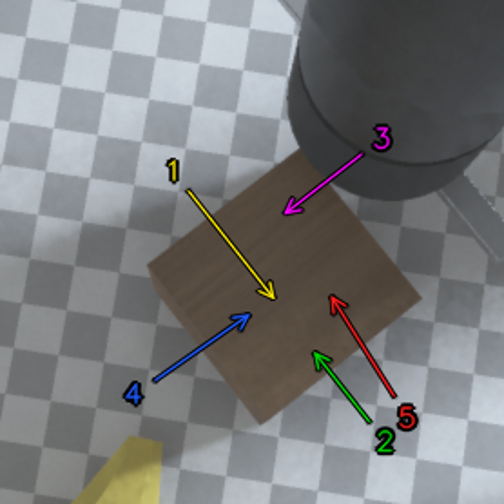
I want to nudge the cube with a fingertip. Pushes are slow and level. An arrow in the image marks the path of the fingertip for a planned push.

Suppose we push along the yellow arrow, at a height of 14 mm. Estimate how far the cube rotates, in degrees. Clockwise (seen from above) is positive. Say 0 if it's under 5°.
0
